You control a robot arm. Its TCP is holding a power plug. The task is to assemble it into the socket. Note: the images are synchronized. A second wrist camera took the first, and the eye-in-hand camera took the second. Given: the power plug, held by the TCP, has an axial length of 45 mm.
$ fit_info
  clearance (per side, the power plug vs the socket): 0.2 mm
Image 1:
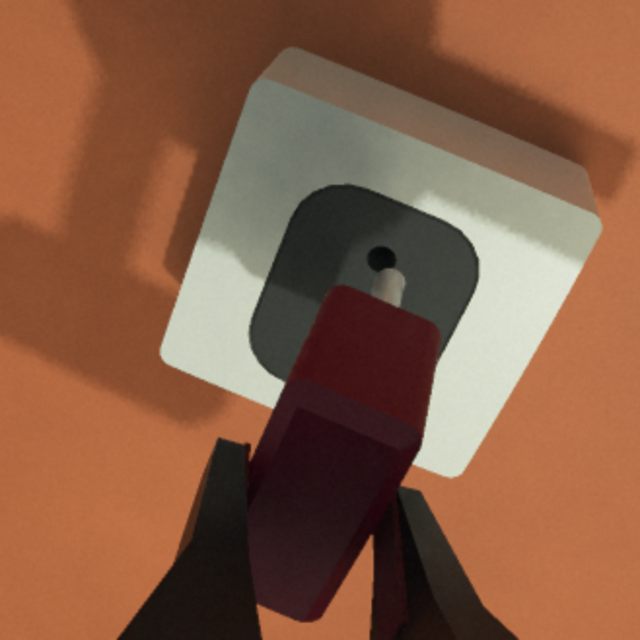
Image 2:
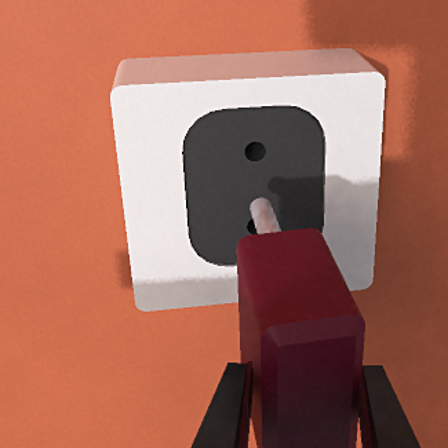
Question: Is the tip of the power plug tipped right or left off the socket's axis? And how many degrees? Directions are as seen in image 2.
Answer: 2° left
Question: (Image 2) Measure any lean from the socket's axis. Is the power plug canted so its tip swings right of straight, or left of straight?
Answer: Left
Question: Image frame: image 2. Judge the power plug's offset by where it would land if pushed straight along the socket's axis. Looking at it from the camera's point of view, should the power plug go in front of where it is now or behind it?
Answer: front
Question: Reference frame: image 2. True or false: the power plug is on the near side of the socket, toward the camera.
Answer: False
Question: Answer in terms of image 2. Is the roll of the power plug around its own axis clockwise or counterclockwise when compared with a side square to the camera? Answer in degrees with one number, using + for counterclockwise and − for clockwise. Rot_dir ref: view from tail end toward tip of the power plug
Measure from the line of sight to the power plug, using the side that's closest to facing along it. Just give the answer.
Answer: -14
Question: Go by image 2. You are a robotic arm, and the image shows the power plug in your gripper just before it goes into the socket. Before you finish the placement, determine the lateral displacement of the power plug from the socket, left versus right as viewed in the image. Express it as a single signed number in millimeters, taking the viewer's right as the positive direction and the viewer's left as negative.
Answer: -2.2 mm
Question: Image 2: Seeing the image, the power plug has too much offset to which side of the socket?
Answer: The left
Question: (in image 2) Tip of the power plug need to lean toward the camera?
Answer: No
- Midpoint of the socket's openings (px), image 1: [360, 306]
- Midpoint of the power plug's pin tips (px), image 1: [365, 334]
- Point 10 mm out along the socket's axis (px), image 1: [351, 337]
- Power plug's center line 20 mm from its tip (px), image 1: [342, 404]
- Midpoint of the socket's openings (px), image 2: [256, 189]
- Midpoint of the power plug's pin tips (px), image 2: [260, 245]
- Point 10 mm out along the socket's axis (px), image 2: [262, 210]
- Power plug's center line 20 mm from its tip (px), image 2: [280, 306]
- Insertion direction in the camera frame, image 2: [-0.15, -0.40, 0.90]
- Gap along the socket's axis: 15.9 mm
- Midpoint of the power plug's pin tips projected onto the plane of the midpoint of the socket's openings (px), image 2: [251, 209]
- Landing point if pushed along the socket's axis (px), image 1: [377, 284]
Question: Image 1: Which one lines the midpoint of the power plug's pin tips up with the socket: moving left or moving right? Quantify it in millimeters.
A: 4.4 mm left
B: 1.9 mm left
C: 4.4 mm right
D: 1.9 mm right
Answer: B
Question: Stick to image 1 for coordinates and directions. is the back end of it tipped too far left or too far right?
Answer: left
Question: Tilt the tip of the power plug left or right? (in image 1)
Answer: Left
